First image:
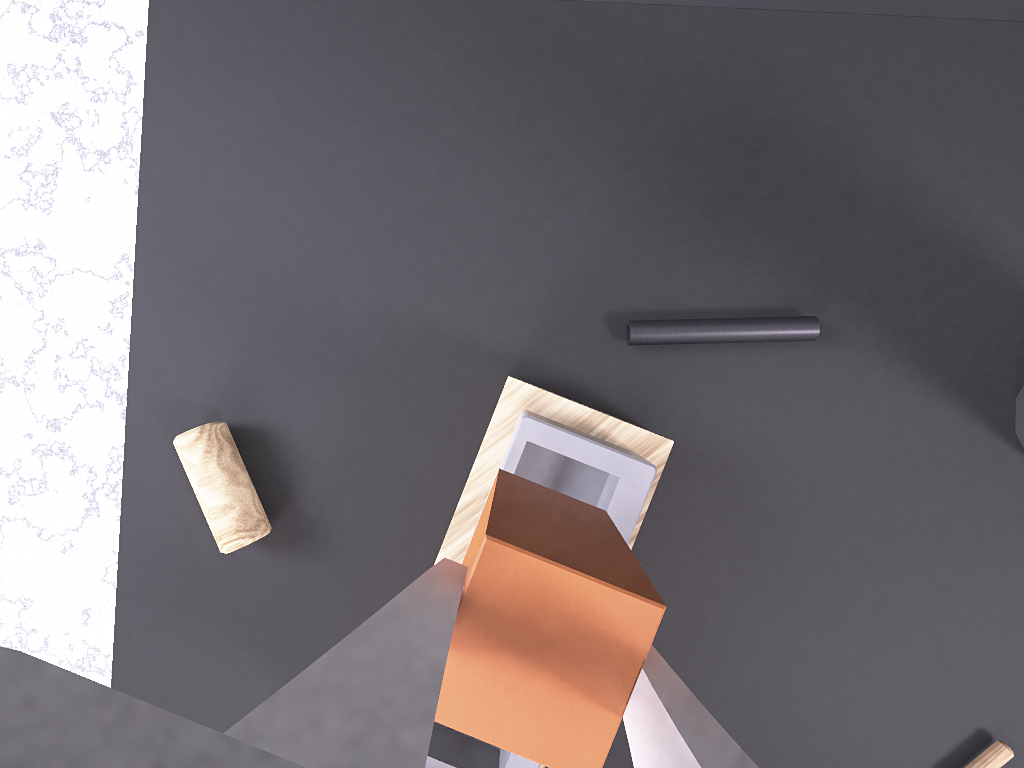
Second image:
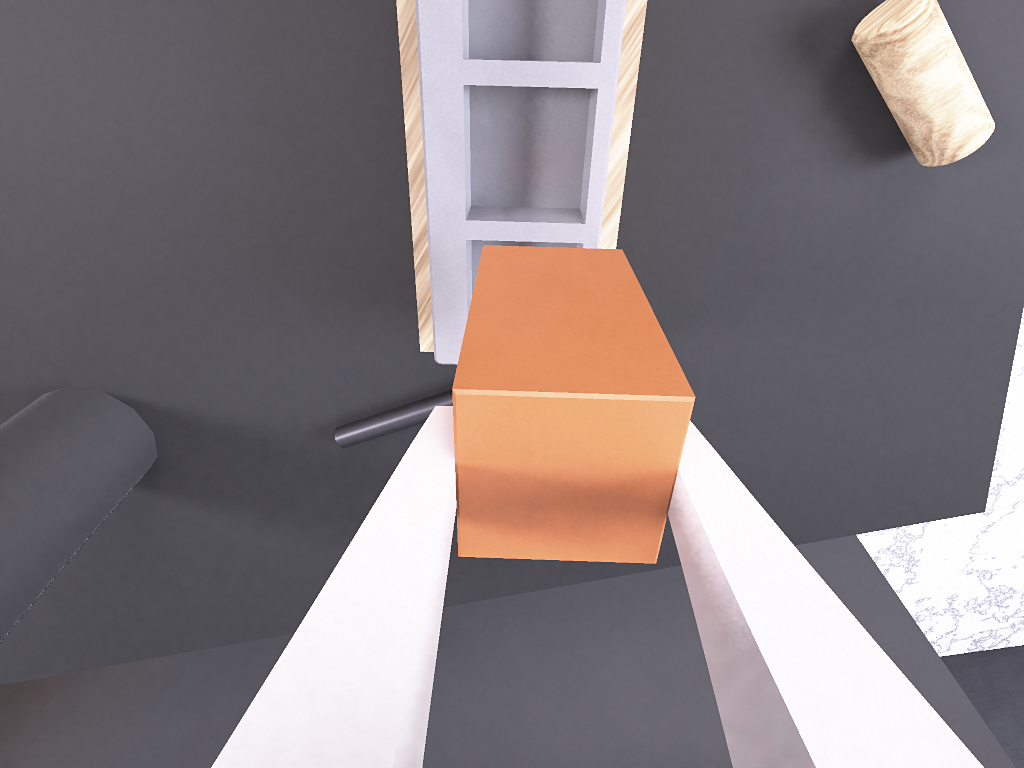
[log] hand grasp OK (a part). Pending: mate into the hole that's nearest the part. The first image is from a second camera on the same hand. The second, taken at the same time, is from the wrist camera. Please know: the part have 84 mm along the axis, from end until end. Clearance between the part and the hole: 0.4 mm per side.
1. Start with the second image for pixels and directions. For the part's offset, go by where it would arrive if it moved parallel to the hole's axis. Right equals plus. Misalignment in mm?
9 mm

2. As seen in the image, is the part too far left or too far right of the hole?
Too far right

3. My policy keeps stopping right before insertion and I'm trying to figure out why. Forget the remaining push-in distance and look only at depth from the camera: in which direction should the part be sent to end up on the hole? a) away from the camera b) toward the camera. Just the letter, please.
a

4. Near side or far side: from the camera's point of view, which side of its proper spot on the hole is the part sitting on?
Near side

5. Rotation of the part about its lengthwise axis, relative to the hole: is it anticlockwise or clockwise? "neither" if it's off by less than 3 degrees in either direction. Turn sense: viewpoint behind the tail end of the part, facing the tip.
neither
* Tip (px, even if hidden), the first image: (531, 542)
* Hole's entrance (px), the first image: (555, 505)
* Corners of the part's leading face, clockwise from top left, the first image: (500, 470), (603, 511), (562, 614), (459, 572)
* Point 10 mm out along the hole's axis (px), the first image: (556, 511)
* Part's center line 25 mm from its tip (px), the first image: (533, 565)
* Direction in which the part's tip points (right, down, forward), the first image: [0.02, 0.00, 1.00]
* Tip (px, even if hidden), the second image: (548, 310)
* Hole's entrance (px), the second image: (522, 296)
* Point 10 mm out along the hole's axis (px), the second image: (522, 306)
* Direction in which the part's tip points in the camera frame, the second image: [0.02, -0.51, 0.86]
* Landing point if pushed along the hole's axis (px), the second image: (545, 274)
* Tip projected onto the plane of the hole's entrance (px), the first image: (529, 518)
